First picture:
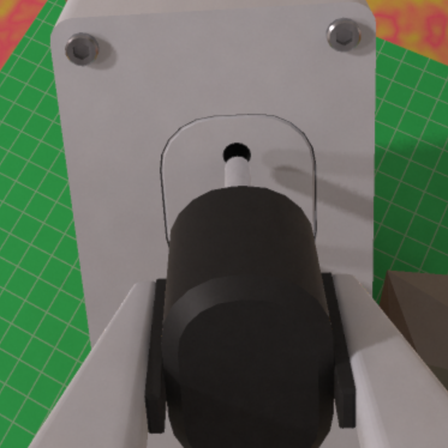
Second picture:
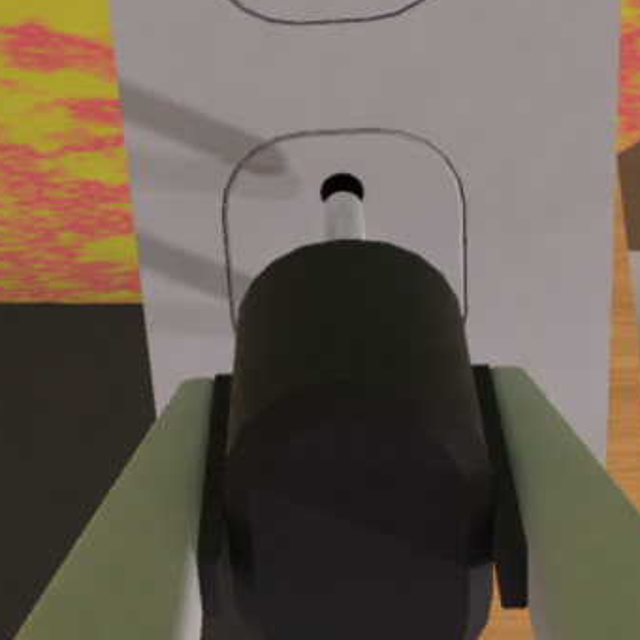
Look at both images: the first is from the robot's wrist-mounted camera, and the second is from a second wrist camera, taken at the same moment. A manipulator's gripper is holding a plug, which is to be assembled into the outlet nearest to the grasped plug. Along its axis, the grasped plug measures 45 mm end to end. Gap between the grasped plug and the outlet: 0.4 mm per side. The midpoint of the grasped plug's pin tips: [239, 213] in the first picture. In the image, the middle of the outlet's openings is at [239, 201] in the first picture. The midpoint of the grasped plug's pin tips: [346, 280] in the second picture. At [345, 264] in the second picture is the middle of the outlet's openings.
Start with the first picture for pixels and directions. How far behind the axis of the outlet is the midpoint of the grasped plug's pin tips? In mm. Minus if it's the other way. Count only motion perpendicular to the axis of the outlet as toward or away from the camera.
0
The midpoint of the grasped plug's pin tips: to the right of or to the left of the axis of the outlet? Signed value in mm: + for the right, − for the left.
0
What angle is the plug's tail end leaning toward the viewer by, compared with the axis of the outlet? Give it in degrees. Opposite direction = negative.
0
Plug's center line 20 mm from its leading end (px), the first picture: [243, 278]
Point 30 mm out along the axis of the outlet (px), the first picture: [244, 300]
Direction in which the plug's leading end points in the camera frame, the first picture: [0.04, -0.39, 0.92]
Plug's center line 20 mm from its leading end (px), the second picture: [352, 383]
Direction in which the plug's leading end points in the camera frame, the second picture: [0.04, -0.39, 0.92]
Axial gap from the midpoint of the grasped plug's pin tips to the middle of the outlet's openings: 4 mm
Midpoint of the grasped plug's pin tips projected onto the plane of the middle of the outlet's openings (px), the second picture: [345, 263]
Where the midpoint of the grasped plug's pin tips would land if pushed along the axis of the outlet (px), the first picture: [239, 202]
